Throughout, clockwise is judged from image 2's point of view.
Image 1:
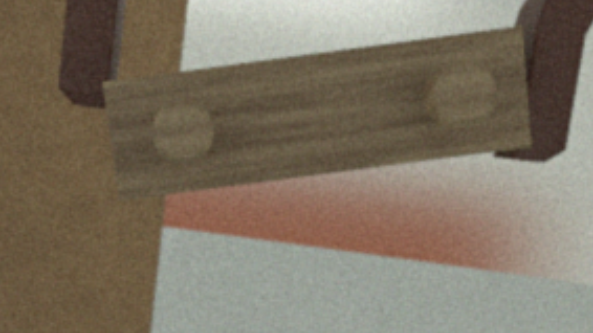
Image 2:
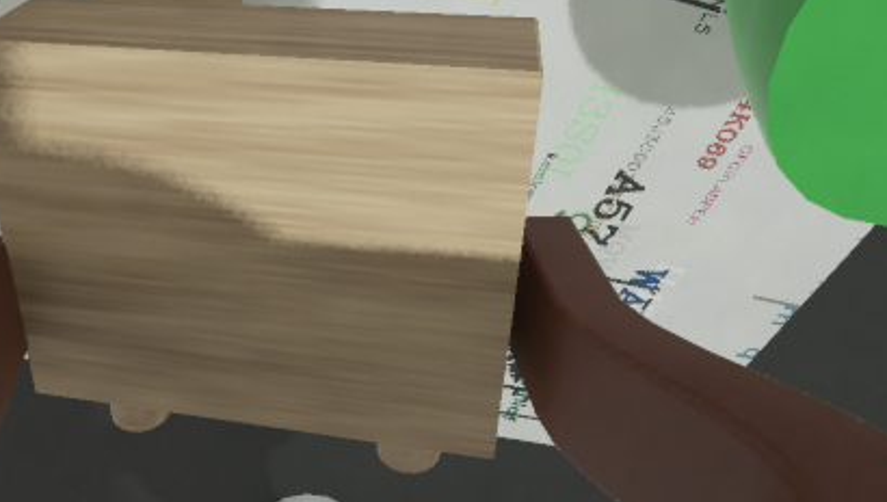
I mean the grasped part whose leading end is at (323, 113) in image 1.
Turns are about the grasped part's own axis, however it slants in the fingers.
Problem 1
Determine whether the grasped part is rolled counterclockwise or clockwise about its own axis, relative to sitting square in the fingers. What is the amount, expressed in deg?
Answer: 14.3° clockwise

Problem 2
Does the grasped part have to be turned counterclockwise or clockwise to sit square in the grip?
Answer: counterclockwise
